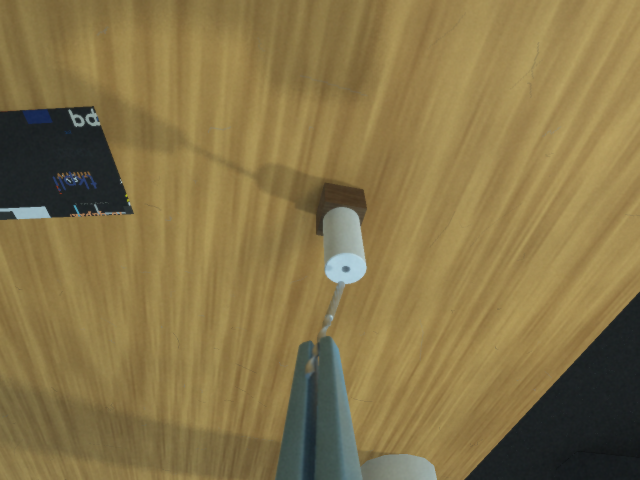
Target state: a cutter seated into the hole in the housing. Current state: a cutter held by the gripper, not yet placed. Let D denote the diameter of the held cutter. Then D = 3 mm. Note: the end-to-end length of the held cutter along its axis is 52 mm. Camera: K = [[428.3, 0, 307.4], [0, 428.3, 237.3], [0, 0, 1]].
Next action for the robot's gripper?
Tilt the cutter's back end 12.8° right and 14.5° away from the camera, pivoting on its leading end. Shift the cutter 2.0 mm right and 1.2 mm towards the camera. Then push it straight in.

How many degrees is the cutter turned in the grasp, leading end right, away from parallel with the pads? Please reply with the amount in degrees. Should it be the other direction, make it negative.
8.3

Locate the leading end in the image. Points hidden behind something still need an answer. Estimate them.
(341, 283)

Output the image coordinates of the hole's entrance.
(345, 269)

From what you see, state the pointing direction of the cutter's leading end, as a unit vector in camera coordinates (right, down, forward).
[0.25, -0.41, 0.88]

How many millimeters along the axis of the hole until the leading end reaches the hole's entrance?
6.8 mm

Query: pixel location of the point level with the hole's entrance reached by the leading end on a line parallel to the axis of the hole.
(340, 272)

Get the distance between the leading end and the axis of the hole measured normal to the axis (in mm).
2.4 mm
